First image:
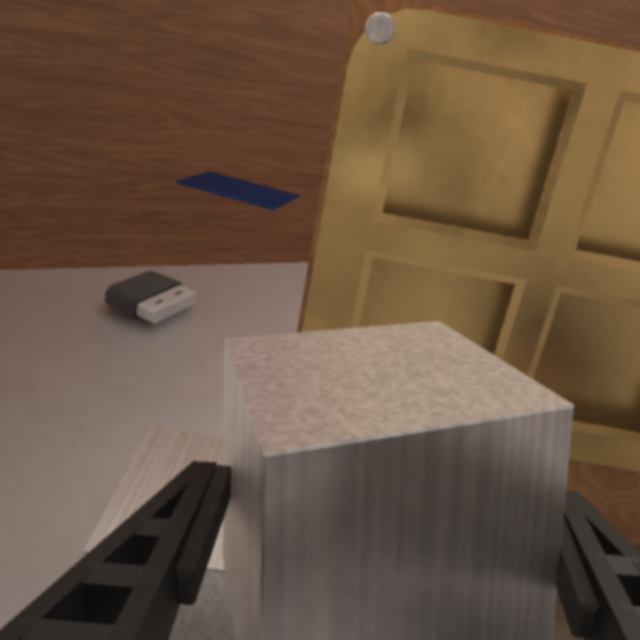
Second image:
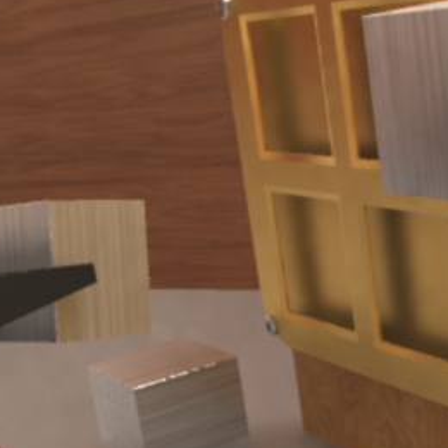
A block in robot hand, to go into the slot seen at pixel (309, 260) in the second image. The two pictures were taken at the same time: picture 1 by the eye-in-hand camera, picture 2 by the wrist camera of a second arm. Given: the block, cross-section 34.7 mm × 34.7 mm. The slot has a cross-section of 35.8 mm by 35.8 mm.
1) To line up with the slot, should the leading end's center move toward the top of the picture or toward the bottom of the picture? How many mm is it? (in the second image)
12.1 mm down
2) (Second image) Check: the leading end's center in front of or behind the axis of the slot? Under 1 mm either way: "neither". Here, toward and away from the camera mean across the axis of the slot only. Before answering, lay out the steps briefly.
The second image: leading end at (104, 269), slot at (309, 260)
The first image: leading end at (335, 434), slot at (428, 336)
Let g be the gap along the axis, d the offset away from the second image's camera, and s the offset downward in the second image
s ≈ -12.1 mm
In the second image it looks 54.0 mm out along the axis: 0.88 g + 0.48 d + 0.01 s = 54.0
In the first image it looks -17.1 mm across the axis (right is positive): -0.99 d - 0.13 s = -17.1
Solving: g = 51.2 mm, d = 18.9 mm
So: Behind
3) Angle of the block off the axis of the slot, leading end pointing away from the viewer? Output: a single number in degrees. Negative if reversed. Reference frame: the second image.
23
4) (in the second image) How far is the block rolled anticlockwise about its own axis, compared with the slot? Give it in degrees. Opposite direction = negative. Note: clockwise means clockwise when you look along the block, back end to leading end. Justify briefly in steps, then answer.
Across its leading end, its midline runs from (100, 205) to (108, 332)
Matched to the slot, that would run from (105, 205) to (103, 332)
So it's rolled about 7° anticlockwise
So: 7
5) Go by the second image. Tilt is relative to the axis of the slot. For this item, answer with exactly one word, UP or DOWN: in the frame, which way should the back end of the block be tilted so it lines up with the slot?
DOWN
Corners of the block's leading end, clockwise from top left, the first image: (223, 337), (438, 320), (427, 514), (222, 558)
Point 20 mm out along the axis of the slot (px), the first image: (436, 381)
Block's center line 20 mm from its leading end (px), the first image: (383, 513)
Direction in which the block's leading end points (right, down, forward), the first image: [-0.35, -0.13, 0.93]
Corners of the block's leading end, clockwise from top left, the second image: (60, 210), (144, 200), (152, 332), (68, 332)
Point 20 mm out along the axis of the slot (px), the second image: (245, 278)
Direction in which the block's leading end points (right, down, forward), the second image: [0.70, -0.08, 0.71]
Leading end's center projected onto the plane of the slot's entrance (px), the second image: (268, 227)
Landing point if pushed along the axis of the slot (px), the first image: (352, 294)
